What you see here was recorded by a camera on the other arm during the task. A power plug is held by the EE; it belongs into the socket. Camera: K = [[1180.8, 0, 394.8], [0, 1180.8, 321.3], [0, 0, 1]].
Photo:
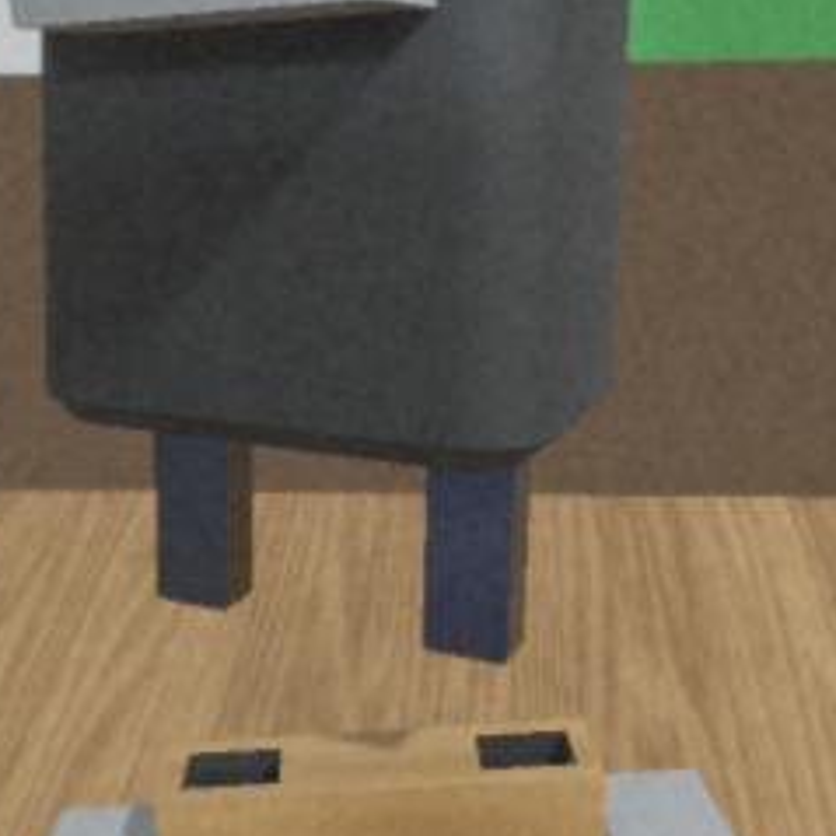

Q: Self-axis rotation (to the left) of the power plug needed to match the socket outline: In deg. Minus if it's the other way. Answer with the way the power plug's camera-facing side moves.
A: -25.0
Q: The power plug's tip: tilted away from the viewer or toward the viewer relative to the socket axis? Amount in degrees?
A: 2.4° toward
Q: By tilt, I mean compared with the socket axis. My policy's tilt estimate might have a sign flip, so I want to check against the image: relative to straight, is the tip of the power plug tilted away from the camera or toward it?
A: The tip is tilted toward the camera.
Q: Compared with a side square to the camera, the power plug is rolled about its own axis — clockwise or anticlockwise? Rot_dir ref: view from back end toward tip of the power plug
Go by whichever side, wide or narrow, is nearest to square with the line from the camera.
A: clockwise
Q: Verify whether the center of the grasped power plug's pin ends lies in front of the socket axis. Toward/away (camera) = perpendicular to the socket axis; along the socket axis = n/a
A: no
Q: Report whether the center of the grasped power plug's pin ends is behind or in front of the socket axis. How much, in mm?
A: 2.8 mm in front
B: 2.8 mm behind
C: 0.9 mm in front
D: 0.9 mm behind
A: D
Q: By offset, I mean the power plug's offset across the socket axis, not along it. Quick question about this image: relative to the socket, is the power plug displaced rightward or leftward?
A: It's displaced leftward.
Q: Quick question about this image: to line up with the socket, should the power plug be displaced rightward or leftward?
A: It should be displaced rightward.
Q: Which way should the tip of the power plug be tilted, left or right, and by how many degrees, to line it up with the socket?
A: Right, 4.0 degrees
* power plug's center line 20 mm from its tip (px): (336, 357)
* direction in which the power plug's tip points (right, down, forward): [-0.02, 0.99, 0.14]
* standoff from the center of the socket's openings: 10.7 mm
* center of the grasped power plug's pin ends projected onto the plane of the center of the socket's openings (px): (339, 755)
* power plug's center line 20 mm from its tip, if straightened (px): (316, 360)
